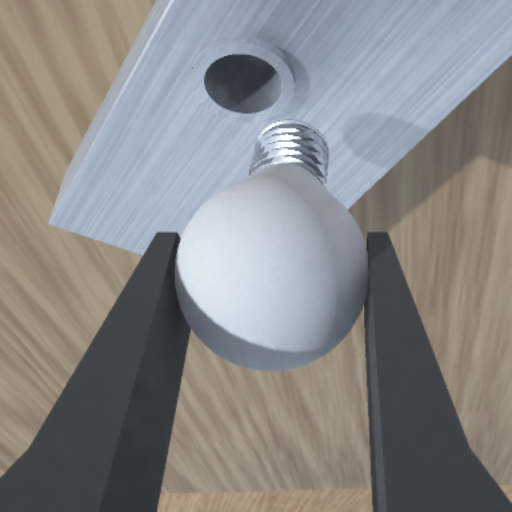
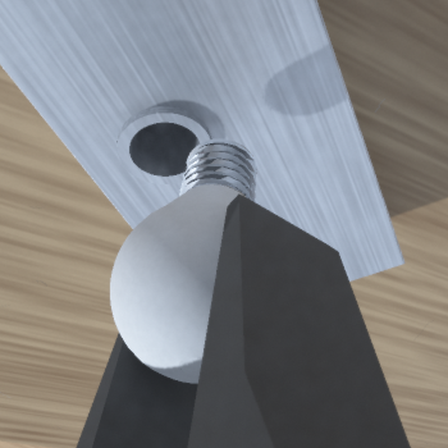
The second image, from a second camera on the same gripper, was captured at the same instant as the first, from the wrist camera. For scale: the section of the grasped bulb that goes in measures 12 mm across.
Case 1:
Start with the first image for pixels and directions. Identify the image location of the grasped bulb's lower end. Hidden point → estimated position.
x=292, y=148
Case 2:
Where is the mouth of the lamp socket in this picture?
x=243, y=85
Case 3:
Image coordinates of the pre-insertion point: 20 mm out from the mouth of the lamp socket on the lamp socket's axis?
x=231, y=178
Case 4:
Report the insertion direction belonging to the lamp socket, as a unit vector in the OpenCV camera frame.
[0.00, -0.76, 0.65]
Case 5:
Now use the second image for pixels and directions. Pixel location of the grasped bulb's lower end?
x=221, y=165
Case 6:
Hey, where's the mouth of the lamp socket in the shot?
x=165, y=150
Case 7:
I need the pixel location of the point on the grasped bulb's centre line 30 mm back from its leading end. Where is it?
x=201, y=307
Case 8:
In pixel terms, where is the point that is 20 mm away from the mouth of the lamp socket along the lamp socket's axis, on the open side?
x=168, y=233
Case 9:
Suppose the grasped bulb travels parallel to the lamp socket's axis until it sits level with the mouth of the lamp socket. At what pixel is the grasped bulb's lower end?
x=217, y=133
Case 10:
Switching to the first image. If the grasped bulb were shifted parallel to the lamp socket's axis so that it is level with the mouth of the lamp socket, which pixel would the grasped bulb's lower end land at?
x=294, y=111
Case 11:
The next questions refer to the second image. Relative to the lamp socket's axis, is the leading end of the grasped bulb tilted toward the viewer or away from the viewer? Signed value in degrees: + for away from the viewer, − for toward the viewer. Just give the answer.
3
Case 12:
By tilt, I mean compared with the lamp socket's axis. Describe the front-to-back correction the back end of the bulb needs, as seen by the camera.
Leaning away from the camera
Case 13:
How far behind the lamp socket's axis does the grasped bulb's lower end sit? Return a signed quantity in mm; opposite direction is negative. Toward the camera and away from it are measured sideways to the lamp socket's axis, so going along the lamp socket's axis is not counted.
-3.1
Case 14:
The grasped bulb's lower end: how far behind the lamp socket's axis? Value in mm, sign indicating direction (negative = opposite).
-3.1
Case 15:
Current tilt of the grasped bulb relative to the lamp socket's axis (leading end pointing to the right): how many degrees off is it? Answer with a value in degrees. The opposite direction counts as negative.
10
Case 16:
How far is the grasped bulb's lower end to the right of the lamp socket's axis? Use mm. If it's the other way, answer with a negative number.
9.4
